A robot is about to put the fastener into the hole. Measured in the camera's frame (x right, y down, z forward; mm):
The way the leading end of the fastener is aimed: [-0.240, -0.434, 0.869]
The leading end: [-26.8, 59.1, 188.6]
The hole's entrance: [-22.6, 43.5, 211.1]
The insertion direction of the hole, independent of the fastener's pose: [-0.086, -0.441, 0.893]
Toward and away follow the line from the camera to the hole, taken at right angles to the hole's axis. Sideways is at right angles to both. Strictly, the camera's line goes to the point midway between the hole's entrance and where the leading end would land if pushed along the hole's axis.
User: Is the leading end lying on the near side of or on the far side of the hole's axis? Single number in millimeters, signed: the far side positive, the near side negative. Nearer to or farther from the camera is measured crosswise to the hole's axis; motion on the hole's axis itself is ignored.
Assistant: 4.5
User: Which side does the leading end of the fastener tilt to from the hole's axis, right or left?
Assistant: Left
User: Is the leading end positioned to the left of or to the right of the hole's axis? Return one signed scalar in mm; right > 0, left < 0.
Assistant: -6.1
